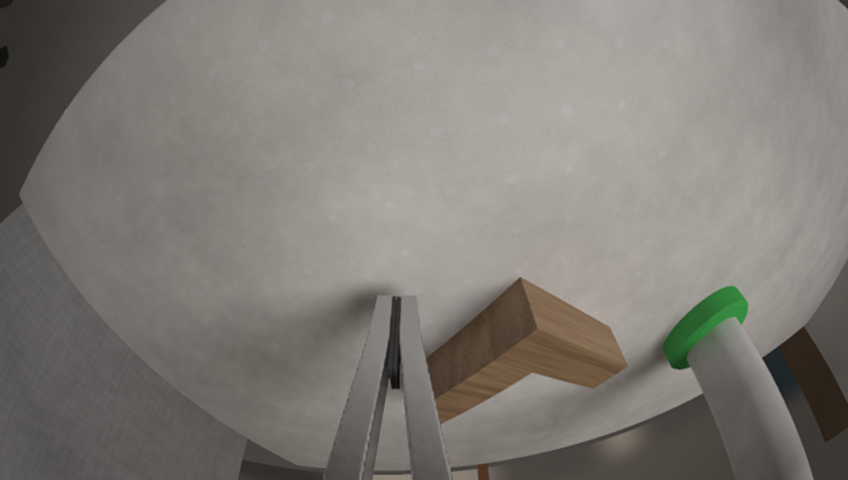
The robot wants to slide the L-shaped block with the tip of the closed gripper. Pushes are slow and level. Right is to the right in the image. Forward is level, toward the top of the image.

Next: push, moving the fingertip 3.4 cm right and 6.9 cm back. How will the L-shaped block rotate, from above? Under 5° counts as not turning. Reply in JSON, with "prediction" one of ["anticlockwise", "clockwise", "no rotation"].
{"prediction": "anticlockwise"}

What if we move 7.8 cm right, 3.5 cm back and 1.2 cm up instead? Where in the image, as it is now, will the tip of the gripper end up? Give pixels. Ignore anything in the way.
(546, 361)

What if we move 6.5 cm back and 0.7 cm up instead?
(404, 387)
